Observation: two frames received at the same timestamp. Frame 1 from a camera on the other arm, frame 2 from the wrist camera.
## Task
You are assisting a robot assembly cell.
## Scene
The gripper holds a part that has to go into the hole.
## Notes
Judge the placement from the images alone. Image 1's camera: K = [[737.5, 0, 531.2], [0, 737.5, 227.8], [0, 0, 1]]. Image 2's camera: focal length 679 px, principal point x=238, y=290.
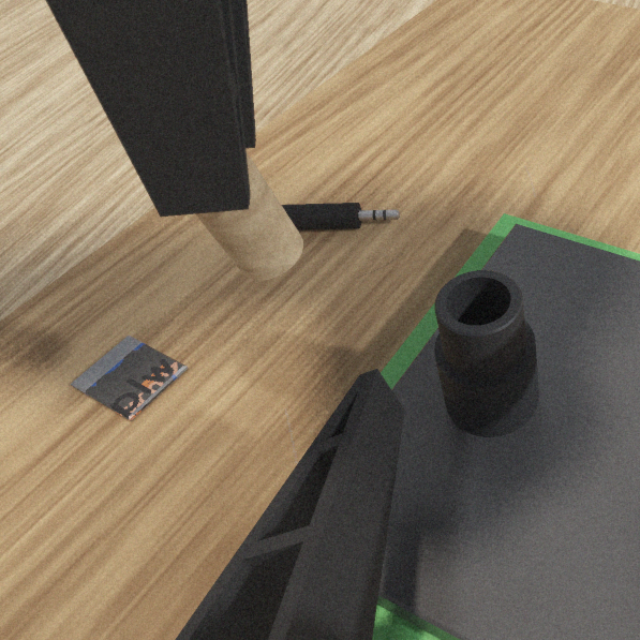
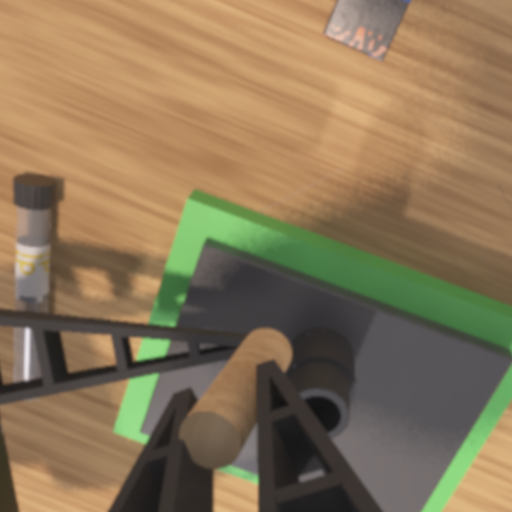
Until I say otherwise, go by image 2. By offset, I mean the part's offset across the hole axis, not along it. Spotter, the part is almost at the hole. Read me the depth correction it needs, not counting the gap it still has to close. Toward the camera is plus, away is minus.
-32 mm
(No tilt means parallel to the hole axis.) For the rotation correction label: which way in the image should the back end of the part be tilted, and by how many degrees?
Right, 9°
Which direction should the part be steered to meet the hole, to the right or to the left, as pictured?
It should be steered to the right.
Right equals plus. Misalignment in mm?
-15 mm
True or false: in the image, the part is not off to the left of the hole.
False
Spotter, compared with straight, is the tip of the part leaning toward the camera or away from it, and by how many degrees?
Away from the camera, 5°
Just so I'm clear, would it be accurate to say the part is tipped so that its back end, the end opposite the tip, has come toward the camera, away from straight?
Yes
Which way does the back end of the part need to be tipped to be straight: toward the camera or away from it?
The back end needs to be tipped away from the camera.
